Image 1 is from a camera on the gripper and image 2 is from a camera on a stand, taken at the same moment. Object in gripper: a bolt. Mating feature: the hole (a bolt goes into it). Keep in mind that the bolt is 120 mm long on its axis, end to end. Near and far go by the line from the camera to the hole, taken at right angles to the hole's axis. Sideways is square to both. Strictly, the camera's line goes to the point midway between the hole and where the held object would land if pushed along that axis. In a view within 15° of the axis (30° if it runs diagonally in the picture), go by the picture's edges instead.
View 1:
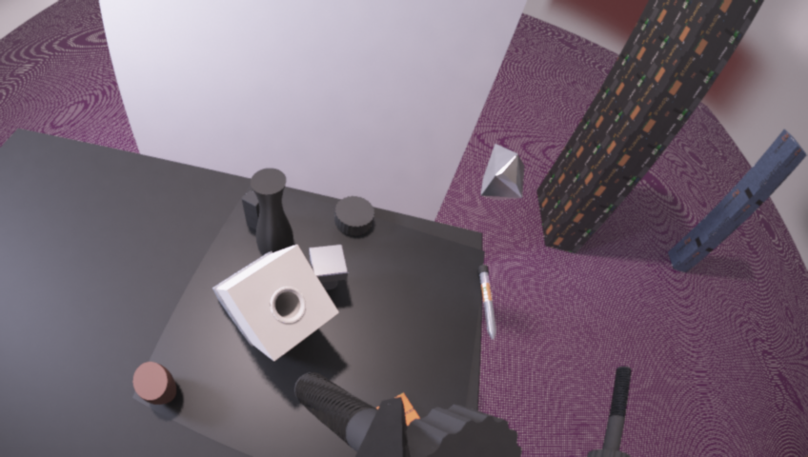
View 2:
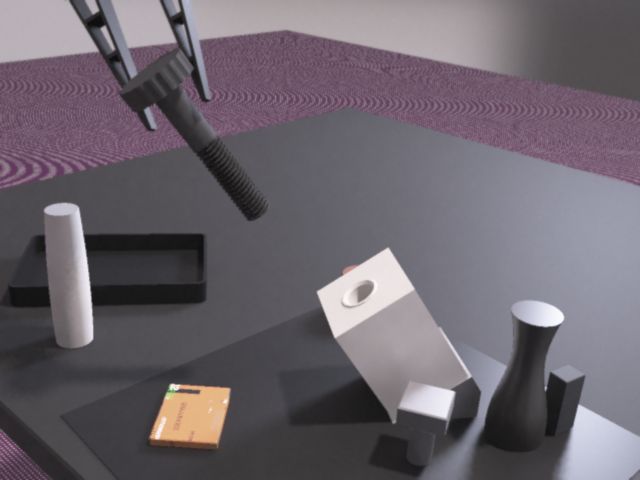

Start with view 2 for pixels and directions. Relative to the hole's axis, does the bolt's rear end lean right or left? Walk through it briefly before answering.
Tip at (258, 212)
50 mm back along its center line: (216, 157)
If it were straight, that would be at (218, 155)
The difference has a component of 3.0 px left
At about 1.49 px/mm, that's 3.0 / 1.49 = 2.0 mm
Its rear end leans asin(2.0 / 50) = 2° that way, so its tip points right
Answer: Left
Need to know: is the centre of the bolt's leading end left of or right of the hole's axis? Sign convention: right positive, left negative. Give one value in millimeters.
-26.0
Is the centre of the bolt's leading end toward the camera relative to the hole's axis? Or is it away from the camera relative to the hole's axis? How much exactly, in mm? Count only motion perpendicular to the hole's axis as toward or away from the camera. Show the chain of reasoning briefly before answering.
View 2: tip at (258, 212), hole at (358, 292)
View 1: tip at (310, 388), hole at (288, 305)
Let g be the gap along the axis, d the offset away from view 2's camera, and s the offset to the right in view 2
s ≈ -26.0 mm
In view 2 it looks 85.2 mm out along the axis: 0.85 g + 0.53 d + 0.02 s = 85.2
In view 1 it looks 17.4 mm out along the axis: 0.28 g - 0.64 d - 0.72 s = 17.4
Solving: g = 78.2 mm, d = 36.3 mm
Answer: Away, 36.3 mm
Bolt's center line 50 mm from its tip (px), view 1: (352, 420)
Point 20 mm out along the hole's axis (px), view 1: (296, 306)
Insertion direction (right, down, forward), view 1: [-0.56, 0.15, 0.82]
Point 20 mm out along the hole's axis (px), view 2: (345, 271)
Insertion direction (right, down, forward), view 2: [0.50, 0.74, 0.45]
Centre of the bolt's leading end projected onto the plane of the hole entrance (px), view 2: (314, 291)
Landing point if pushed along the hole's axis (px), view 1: (275, 362)
